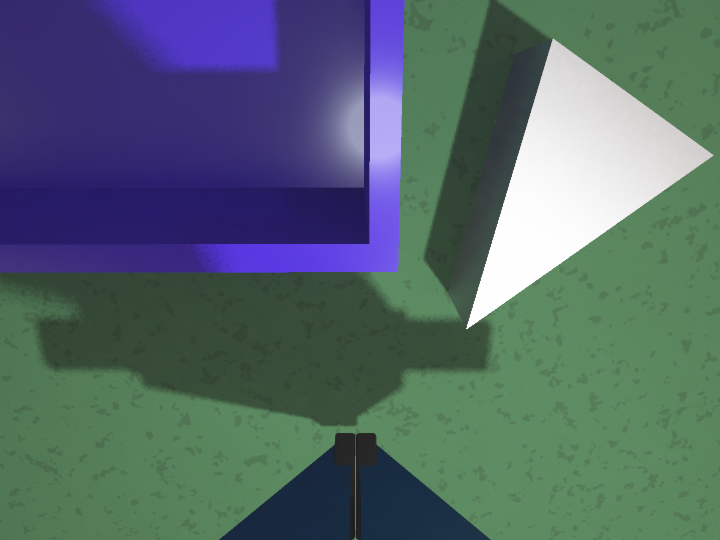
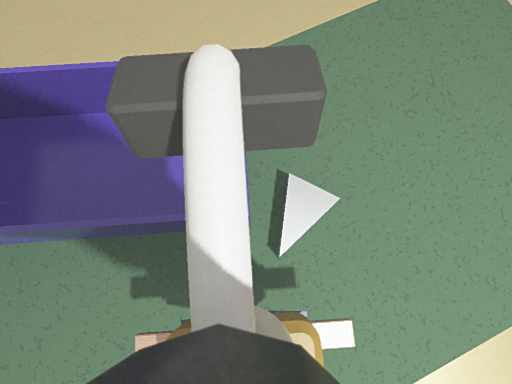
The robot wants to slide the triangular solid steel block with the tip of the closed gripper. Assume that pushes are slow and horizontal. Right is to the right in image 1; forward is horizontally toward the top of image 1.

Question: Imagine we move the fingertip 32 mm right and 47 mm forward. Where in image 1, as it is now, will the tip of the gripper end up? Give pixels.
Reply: (493, 281)

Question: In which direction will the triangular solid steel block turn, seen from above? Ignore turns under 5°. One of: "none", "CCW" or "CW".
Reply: none
